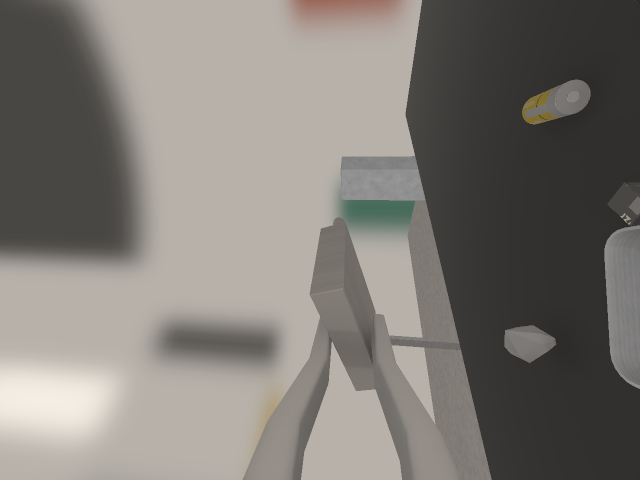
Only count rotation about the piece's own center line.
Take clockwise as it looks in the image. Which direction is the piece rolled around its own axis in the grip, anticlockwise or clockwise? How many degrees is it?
anticlockwise, 17°
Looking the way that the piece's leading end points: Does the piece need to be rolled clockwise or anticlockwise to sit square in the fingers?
clockwise
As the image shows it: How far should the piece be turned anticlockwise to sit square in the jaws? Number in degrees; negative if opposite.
-17
